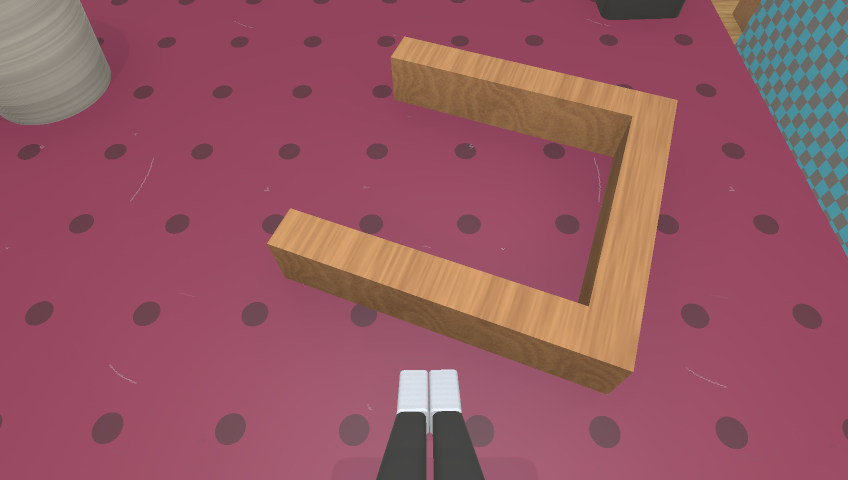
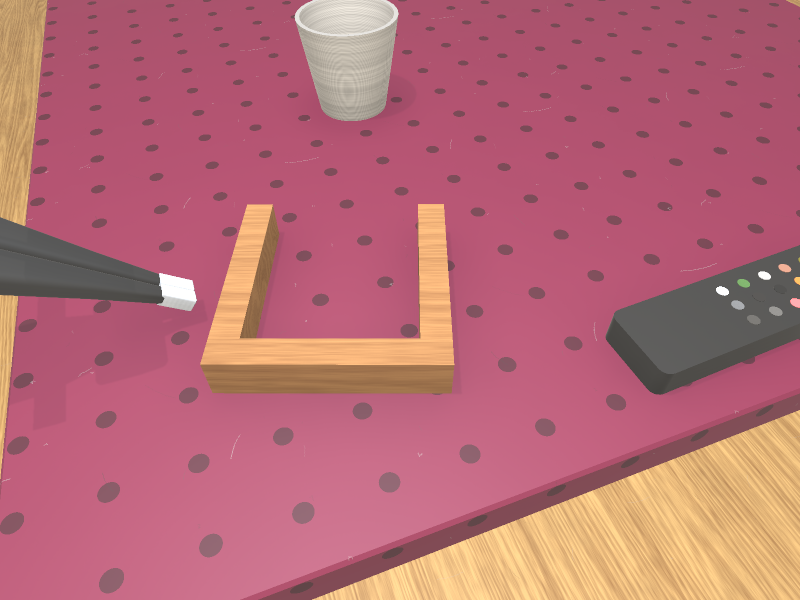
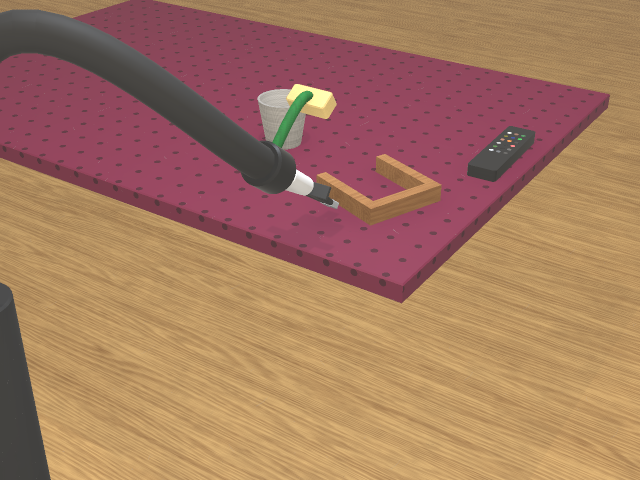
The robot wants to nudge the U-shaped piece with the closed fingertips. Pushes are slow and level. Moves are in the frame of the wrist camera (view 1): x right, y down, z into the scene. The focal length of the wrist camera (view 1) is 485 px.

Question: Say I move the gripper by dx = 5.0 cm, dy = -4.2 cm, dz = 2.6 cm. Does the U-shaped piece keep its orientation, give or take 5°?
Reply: No.
